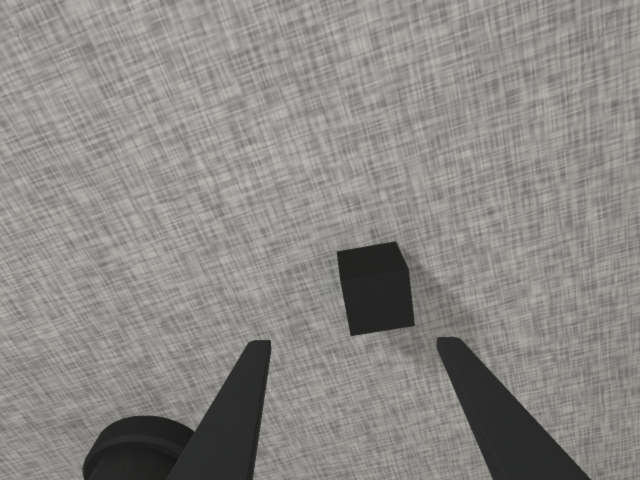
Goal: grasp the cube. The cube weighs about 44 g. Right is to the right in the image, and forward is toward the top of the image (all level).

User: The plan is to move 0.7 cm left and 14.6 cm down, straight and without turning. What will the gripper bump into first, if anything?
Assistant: The table

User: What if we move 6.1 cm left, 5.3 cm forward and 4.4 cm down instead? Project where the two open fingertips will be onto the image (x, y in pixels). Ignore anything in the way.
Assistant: (84, 123) and (226, 121)

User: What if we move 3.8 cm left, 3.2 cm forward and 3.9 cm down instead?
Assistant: (159, 190) and (297, 188)

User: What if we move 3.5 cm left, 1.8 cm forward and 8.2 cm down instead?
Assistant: (206, 194) and (309, 193)

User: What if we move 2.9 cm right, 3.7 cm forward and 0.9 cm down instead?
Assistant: (380, 203) and (554, 201)

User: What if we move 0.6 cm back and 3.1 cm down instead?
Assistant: (280, 302) and (409, 300)

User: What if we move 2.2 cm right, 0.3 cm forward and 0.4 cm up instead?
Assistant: (352, 342) and (524, 339)

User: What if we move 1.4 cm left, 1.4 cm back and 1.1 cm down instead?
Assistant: (232, 359) and (377, 357)
